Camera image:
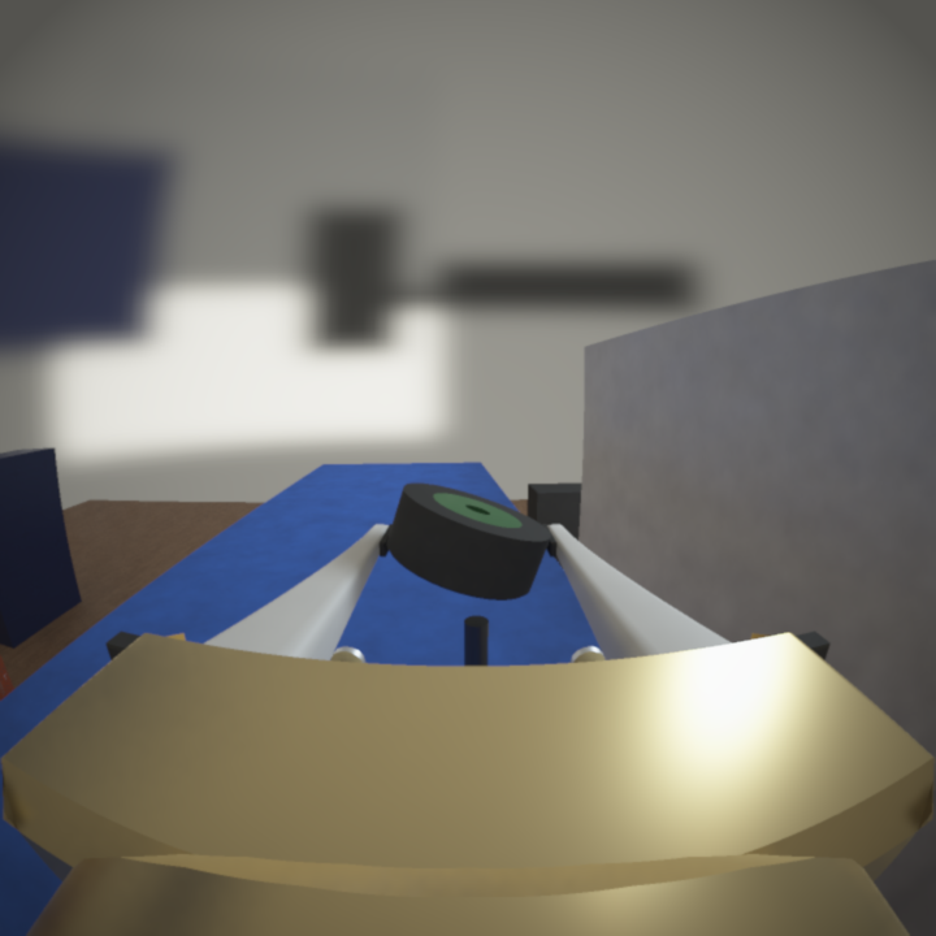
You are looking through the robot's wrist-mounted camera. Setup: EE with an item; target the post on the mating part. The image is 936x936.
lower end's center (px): (459, 564)
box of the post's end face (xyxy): [464, 615, 488, 627]
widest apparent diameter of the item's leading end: 151 px
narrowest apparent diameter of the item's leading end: 49 px
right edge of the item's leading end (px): (529, 585)
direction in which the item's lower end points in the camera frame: [-0.31, 0.94, 0.12]
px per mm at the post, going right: 3.0
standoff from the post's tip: 18 mm
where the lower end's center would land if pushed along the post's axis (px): (459, 613)
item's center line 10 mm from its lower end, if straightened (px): (458, 536)

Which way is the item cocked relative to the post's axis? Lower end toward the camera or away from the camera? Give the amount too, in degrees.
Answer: 1.7° toward

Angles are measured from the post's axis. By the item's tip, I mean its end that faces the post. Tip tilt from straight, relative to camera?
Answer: 1.7° toward the camera.

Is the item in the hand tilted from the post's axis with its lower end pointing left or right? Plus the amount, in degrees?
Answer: 18.2° left

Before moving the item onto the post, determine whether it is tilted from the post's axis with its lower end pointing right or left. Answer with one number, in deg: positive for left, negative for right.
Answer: 18.2

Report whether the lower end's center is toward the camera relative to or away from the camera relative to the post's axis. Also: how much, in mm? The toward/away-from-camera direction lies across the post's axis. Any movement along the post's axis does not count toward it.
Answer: 6 mm away

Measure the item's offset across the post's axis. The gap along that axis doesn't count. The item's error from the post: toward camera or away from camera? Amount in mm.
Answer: Away from camera, 6 mm.

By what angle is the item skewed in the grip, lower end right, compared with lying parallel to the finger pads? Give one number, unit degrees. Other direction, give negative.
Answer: -18.2
